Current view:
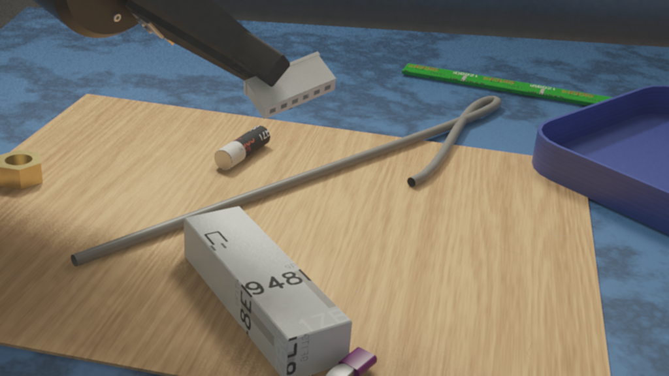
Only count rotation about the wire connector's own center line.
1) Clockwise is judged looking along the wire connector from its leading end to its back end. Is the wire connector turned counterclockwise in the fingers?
No
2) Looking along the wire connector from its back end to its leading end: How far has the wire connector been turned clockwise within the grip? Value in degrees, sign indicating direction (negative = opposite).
-25
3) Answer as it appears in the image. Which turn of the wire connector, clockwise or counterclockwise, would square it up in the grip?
Counterclockwise
